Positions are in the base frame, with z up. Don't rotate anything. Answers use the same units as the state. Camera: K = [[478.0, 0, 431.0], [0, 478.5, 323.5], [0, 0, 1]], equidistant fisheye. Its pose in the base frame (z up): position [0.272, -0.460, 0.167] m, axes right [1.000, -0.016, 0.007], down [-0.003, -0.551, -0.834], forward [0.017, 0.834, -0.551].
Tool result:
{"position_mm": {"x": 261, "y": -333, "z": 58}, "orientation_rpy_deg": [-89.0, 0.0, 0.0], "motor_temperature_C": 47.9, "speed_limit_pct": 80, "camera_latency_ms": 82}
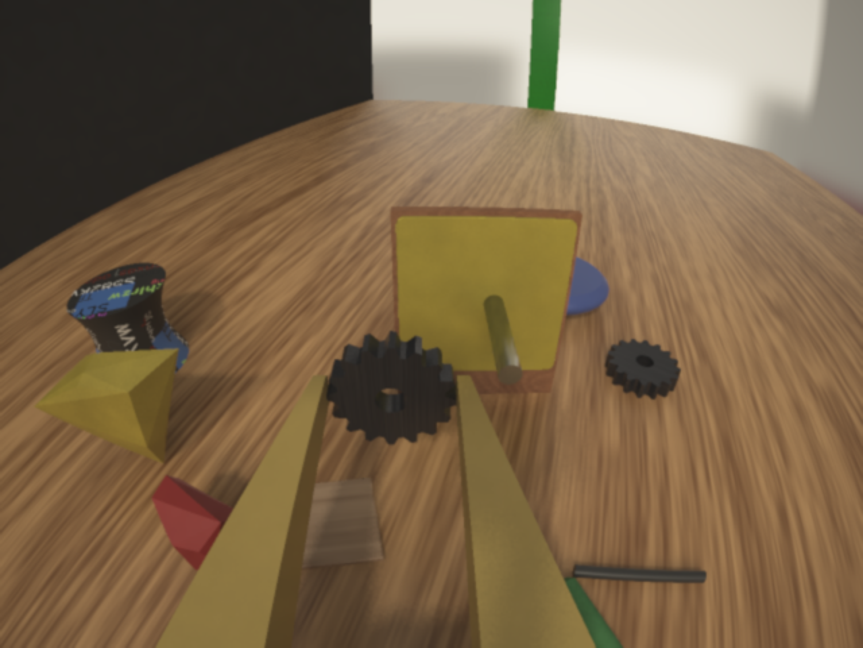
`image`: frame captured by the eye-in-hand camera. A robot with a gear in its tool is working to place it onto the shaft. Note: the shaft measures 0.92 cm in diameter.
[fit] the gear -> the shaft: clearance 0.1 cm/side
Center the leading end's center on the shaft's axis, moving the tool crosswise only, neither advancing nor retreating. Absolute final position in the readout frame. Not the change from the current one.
{"x": 304, "y": -333, "z": 59}

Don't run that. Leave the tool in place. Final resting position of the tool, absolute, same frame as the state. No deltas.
{"x": 261, "y": -333, "z": 58}
